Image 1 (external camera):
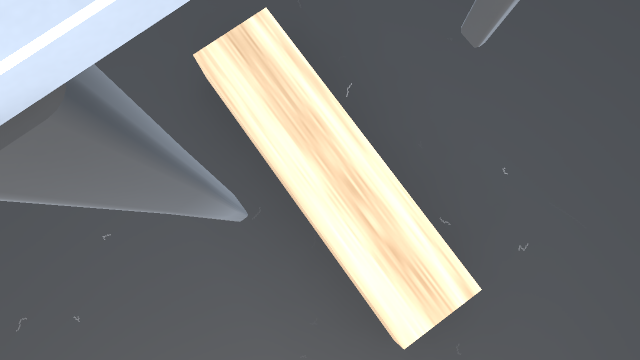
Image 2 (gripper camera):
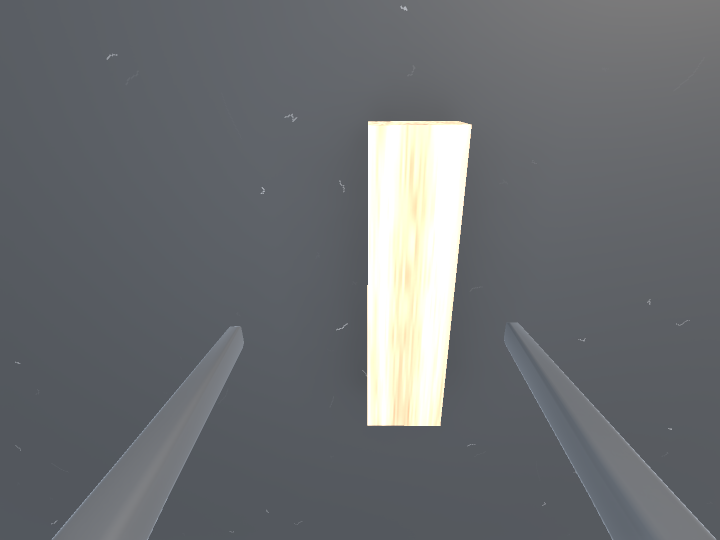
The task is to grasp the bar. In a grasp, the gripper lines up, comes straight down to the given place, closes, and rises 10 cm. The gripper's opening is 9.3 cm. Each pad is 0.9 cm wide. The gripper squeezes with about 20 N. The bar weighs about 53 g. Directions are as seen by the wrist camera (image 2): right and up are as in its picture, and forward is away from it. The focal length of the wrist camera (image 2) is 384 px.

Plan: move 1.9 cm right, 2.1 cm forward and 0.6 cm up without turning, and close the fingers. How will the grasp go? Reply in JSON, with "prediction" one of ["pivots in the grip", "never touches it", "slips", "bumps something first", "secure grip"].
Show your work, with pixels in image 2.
Open fingertips: (303, 312) and (531, 308)
Their height above the table: 1.3 cm
Way in: clear.
The fingers overlap it by 0.8 cm from their tips.
Width at the pads: 3.1 cm
Once gripped, the pads press on it head-on.
Weight: about 53 g
Center of mass: (407, 289), 0.9 cm horizontally from the middle of where it's gripped
The pads can hold that.
Answer: {"prediction": "secure grip"}

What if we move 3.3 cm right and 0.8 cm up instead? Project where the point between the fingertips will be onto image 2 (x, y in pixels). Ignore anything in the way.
(465, 311)

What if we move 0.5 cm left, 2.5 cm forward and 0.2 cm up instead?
(359, 318)

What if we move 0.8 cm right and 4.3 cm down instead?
(395, 454)

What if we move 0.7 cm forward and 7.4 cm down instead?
(371, 530)

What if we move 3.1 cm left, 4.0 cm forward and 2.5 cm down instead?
(301, 373)

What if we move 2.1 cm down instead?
(372, 393)
